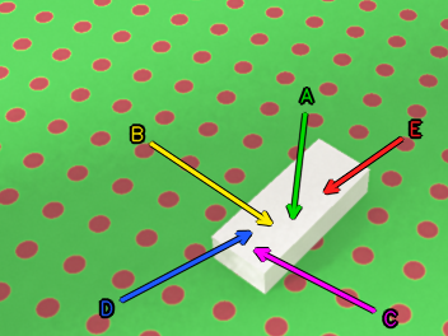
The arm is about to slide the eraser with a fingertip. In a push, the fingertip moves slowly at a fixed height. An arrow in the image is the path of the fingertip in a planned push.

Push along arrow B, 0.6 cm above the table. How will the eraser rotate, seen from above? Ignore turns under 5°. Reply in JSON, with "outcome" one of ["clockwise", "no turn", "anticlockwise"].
{"outcome": "anticlockwise"}
